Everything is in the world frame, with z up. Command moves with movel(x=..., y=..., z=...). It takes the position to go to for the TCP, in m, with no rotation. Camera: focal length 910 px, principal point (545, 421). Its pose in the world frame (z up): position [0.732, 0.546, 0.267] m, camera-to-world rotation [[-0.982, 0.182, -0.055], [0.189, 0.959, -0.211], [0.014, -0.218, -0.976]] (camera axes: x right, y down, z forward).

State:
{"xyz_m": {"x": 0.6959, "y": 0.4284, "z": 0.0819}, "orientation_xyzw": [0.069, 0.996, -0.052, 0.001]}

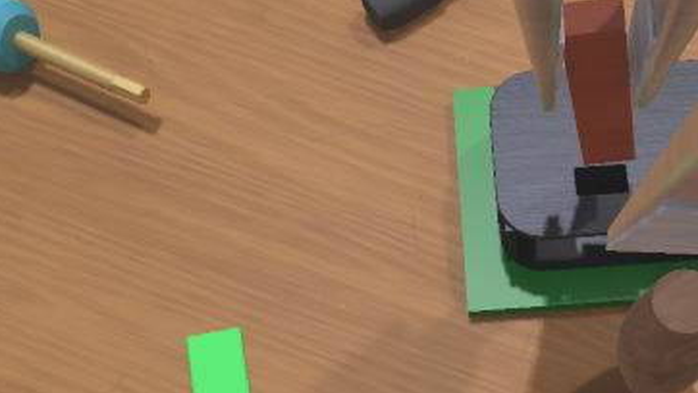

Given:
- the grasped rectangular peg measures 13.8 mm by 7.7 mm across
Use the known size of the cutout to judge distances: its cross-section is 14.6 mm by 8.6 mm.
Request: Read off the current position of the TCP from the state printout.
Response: {"x": 0.6959, "y": 0.4284, "z": 0.0819}
